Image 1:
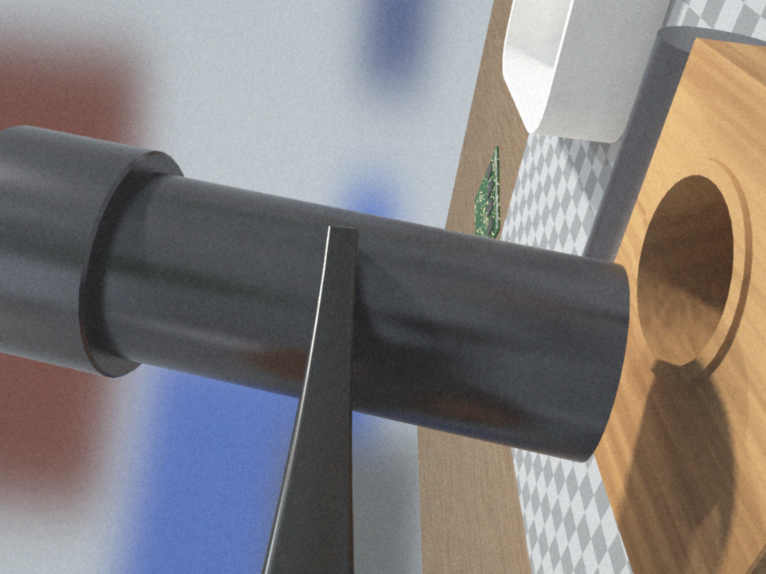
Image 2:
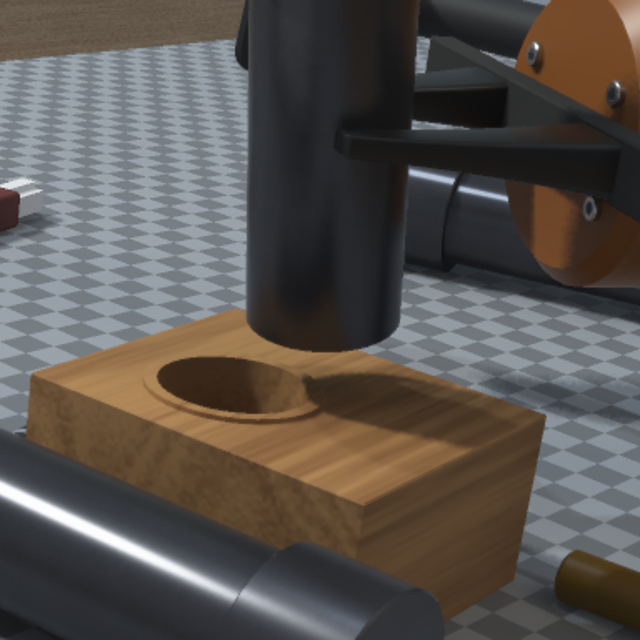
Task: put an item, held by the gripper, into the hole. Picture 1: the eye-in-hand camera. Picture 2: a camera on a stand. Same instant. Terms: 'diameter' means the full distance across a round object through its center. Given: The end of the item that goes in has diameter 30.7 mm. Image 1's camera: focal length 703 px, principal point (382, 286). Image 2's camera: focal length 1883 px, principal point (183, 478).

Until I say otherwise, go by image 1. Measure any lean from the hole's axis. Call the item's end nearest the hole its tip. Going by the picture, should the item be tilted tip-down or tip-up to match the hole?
tip-up
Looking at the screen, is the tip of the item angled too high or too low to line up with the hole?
Too low
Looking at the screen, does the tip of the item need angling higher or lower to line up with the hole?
Higher
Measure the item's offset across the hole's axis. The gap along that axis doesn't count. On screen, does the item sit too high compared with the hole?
No
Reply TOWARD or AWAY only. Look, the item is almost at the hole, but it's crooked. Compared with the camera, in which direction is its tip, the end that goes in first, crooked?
TOWARD
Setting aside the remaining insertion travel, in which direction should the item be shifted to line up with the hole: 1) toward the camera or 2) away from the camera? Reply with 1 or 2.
2
